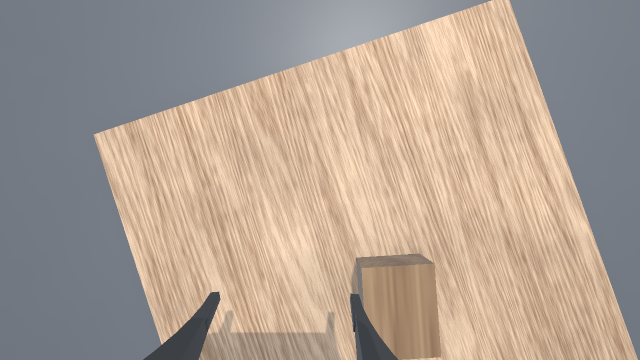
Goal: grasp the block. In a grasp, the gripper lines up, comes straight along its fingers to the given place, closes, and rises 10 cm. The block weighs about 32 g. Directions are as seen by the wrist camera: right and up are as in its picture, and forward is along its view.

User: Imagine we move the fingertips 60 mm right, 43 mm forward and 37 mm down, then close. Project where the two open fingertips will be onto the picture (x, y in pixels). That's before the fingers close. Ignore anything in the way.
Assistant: [348, 333] and [448, 334]

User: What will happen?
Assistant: It's held firmly, and lifts cleanly.

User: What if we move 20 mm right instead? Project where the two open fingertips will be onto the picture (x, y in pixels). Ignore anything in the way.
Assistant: [266, 295] and [396, 296]

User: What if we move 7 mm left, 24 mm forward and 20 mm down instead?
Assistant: [220, 317] and [331, 319]

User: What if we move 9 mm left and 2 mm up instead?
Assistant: [198, 290] and [329, 292]

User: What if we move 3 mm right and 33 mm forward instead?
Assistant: [244, 272] and [349, 274]

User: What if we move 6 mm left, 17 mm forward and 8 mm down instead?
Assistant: [218, 298] and [334, 300]

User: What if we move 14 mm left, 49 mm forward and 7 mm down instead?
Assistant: [222, 276] and [318, 277]

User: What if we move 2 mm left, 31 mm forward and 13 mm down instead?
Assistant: [234, 298] and [341, 299]
